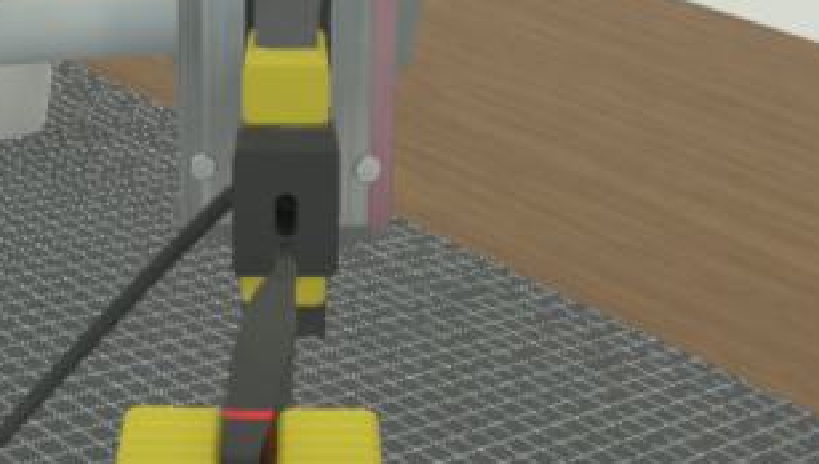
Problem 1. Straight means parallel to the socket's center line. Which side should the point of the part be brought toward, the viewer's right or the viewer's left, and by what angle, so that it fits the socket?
The viewer's left, 3.0°
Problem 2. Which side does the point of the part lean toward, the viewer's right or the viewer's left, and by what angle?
The viewer's right, 3.0°
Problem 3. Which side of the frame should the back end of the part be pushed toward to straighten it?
Right
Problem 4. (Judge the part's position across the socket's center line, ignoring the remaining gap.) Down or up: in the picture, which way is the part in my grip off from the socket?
down
